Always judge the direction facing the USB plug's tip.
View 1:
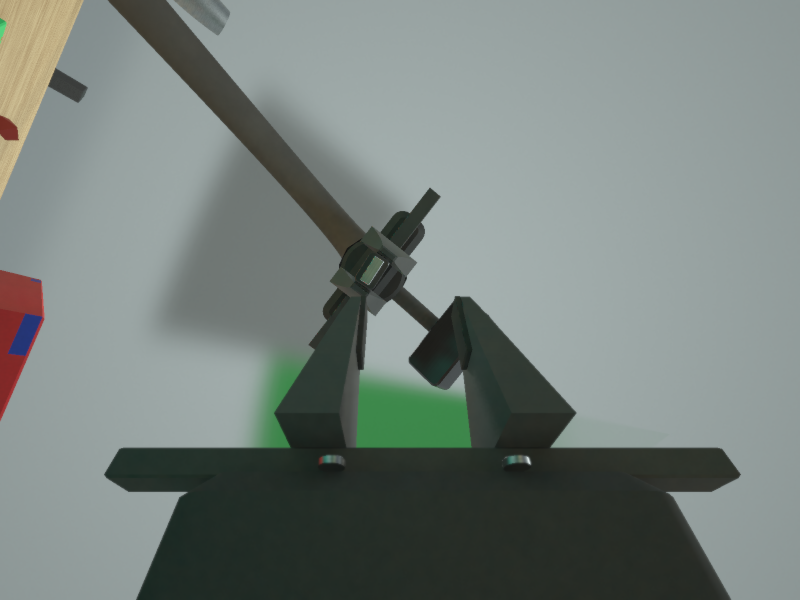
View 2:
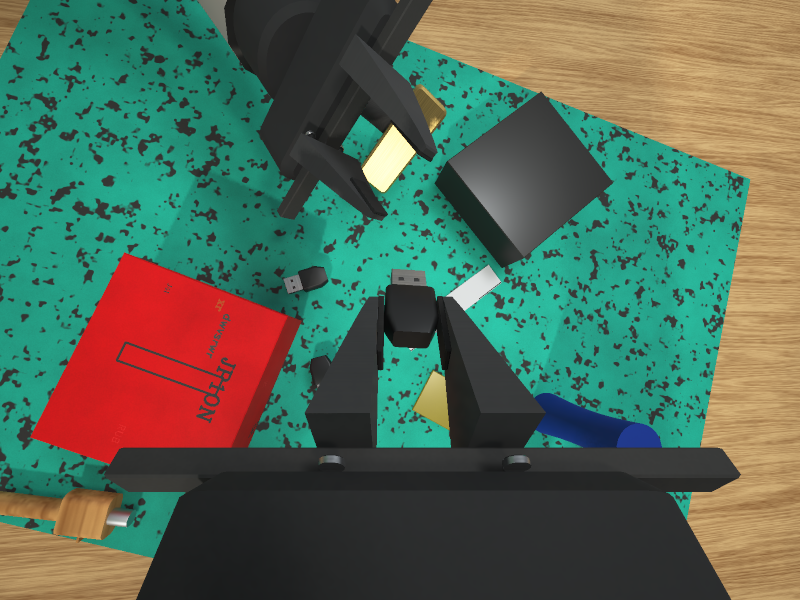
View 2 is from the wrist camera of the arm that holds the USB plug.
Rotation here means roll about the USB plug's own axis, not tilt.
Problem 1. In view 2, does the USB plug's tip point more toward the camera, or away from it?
Away
